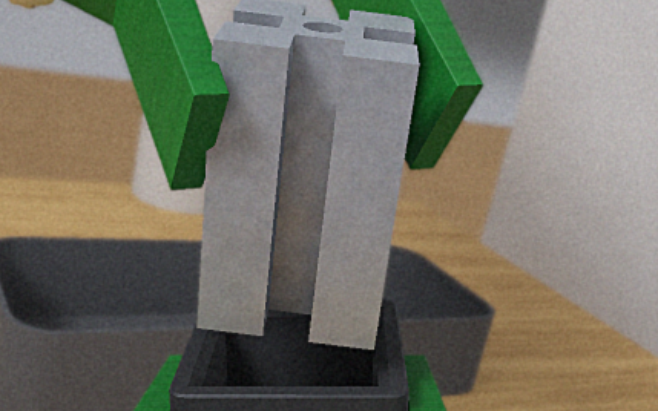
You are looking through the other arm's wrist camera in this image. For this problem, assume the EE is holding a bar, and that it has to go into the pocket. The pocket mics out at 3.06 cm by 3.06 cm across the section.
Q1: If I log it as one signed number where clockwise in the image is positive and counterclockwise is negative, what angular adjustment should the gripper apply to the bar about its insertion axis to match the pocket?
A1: -2°

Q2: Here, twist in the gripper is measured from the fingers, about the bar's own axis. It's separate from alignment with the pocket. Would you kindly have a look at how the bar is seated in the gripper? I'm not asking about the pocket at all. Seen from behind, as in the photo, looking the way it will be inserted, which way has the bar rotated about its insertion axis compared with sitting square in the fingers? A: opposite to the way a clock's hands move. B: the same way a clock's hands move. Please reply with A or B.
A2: B

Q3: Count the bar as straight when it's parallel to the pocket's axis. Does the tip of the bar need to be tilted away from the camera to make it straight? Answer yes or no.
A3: no

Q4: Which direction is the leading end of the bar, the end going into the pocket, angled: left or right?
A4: left

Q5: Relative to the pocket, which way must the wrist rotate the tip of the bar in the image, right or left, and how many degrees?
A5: Right, 6 degrees

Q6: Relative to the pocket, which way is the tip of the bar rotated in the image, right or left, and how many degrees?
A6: Left, 6 degrees
